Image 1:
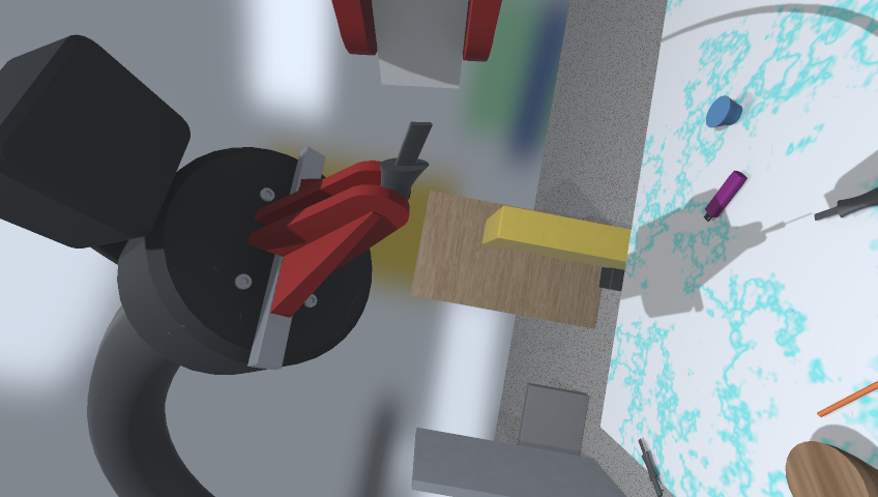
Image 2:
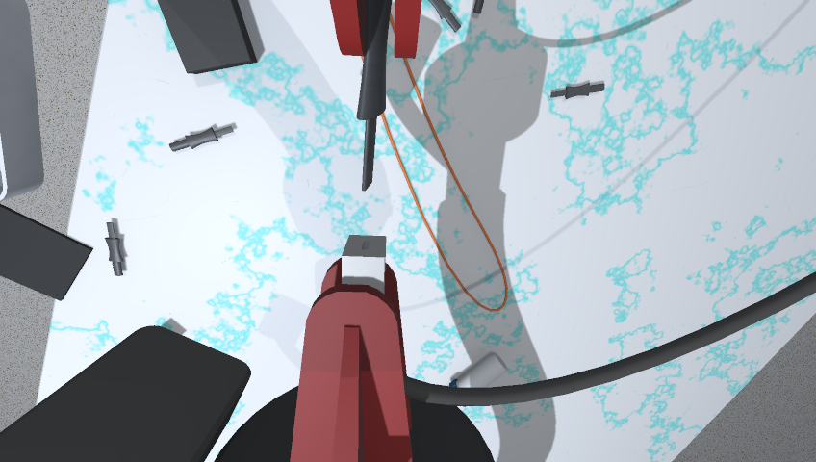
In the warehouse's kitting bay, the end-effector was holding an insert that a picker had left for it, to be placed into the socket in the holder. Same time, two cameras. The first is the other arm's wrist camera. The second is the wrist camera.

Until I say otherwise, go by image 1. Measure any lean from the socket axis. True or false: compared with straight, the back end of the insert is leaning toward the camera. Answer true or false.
false
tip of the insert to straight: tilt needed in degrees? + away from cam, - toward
+4.7°
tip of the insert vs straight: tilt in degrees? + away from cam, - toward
-4.7°
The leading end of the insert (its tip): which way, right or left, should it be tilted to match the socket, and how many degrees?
Left, 15.1°
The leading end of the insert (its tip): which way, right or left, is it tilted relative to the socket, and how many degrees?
Right, 15.1°
